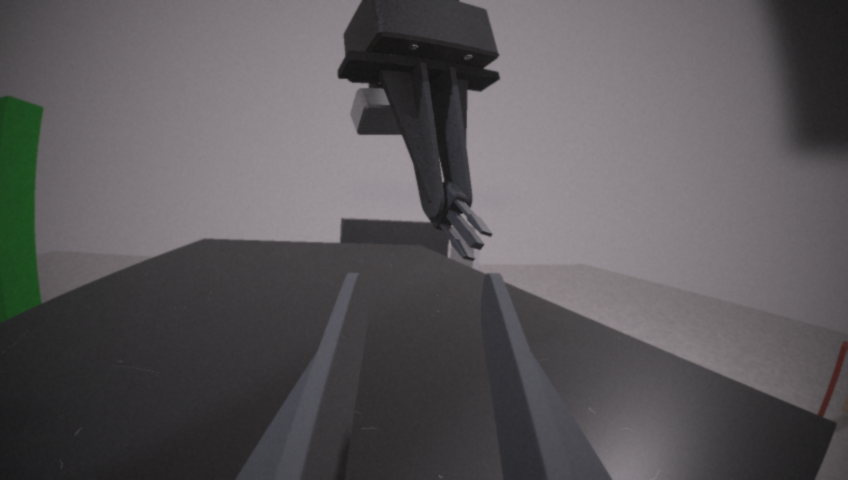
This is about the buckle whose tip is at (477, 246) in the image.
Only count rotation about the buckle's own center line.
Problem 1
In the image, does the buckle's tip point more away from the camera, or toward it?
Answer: Toward
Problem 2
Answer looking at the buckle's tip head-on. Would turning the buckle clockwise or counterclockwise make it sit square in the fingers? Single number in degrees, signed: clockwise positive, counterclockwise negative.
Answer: -20
